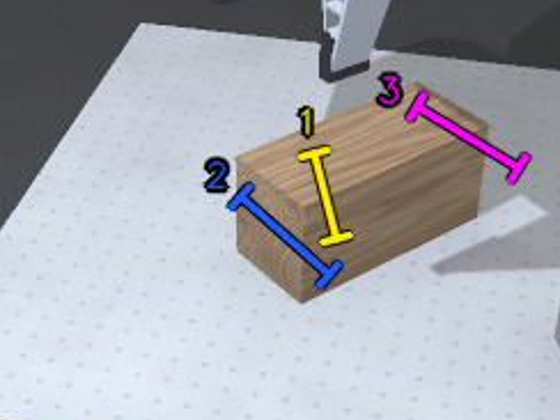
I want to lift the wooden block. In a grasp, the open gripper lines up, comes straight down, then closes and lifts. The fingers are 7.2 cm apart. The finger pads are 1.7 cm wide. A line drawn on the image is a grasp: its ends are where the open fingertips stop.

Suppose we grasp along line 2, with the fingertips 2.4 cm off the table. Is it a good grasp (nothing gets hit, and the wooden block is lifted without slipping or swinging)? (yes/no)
yes
